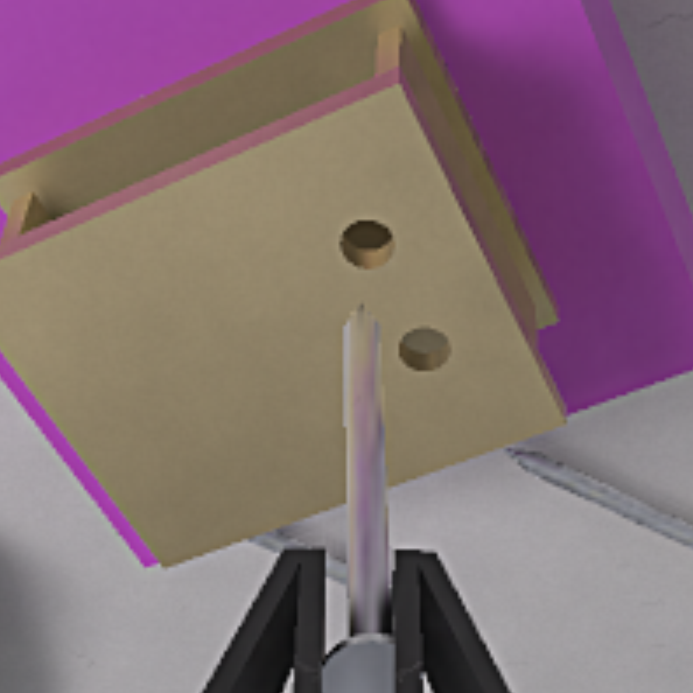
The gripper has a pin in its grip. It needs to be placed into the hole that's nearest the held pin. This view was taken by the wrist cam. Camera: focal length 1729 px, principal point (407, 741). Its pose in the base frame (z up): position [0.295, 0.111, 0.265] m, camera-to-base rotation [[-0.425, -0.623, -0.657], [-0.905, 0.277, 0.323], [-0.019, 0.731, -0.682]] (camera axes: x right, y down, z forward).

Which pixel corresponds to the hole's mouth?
(367, 244)
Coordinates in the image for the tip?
(361, 305)
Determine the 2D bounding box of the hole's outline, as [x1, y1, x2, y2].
[340, 219, 394, 268]
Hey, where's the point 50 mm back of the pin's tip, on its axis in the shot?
(368, 565)
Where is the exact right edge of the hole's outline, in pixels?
(394, 246)
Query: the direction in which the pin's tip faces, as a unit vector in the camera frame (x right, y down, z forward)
[-0.03, -0.65, 0.76]
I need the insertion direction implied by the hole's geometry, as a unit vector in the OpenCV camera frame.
[0.02, -0.73, 0.68]
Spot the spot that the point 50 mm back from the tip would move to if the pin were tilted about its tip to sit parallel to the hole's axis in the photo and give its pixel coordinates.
(341, 614)
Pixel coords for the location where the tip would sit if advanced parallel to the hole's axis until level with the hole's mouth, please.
(365, 241)
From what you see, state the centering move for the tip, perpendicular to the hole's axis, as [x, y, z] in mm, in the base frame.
[-0.4, 0.0, 0.0]
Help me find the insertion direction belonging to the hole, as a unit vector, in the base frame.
[0.00, 0.00, -1.00]
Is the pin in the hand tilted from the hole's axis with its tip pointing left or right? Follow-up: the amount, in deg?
Left, 2 degrees
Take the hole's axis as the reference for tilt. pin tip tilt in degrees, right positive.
-2
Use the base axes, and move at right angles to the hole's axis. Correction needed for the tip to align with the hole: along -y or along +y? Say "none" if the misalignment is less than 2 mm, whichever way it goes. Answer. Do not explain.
none
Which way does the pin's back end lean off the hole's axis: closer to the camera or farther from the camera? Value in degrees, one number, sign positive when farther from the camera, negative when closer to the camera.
-7
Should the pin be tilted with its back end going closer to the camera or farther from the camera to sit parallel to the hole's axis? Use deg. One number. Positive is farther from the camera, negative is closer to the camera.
7
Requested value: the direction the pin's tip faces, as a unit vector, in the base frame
[-0.08, 0.09, -0.99]
